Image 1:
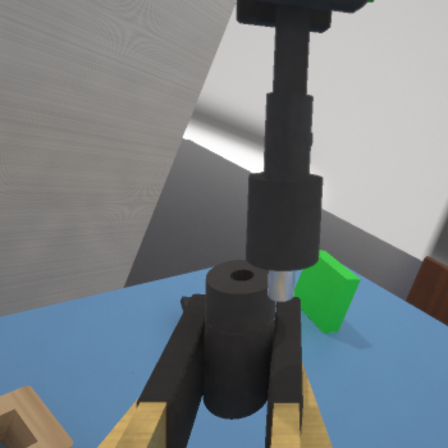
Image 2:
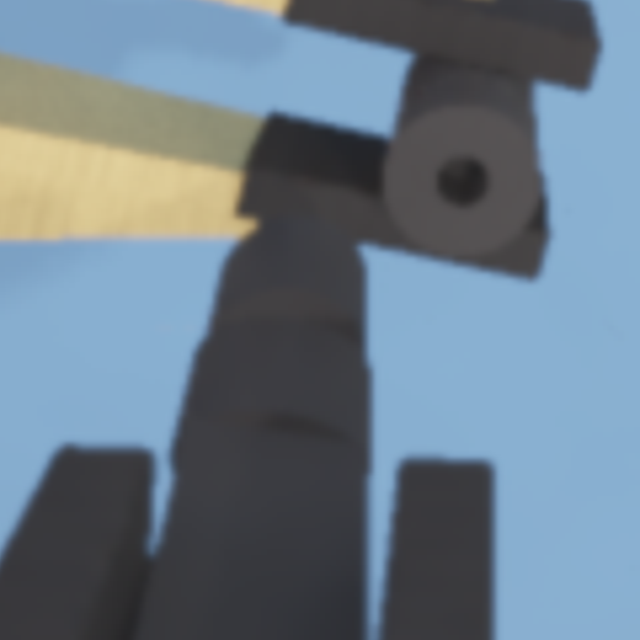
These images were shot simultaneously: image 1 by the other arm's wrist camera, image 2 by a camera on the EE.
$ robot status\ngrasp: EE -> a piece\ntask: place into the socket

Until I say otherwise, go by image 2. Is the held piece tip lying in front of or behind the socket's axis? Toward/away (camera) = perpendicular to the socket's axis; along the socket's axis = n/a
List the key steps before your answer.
Image 2: tip at x=298, y=250, socket at x=462, y=181
Image 1: tip at x=280, y=295, socket at x=242, y=275
Let g be the gap along the axis, d the offset away from image 2's camera, and s the offset to the right in image 2
s ≈ -11.6 mm
In image 2 it looks 5.7 mm out along the axis: 0.36 g + 0.92 d + 0.12 s = 5.7
In image 1 it looks -3.0 mm out along the axis: 0.89 g - 0.03 d + 0.46 s = -3.0
Solving: g = 2.8 mm, d = 6.6 mm
So: Behind
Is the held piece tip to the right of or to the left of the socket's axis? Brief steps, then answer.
Tip at x=298, y=250, socket at x=462, y=181
Gap along the axis ≈ 2.8 mm
Pushed straight in, it lands at x=303, y=236
Its miss has a component of 146.5 px to the left
Scale that way ≈ 12.67 px/mm
Offset = 146.5 / 12.67 = 11.6 mm
So: Left
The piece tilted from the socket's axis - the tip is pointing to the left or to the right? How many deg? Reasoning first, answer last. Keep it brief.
Tip at x=298, y=250
30 mm back along its center line: x=271, y=467
If it were straight, that would be at x=230, y=467
The difference has a component of 40.5 px to the right
At about 17.53 px/mm, that's 40.5 / 17.53 = 2.3 mm
Its back end leans asin(2.3 / 30) = 4° that way, so its tip points to the left
So: 4 degrees left
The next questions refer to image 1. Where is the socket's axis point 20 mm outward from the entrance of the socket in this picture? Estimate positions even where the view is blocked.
x=246, y=167
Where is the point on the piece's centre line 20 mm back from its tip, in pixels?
x=286, y=164
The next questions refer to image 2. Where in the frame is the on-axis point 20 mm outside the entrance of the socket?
x=455, y=292
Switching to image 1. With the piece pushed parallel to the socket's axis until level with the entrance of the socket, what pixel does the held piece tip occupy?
x=279, y=312
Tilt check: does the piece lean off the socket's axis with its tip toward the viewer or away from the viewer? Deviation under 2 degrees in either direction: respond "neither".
Toward
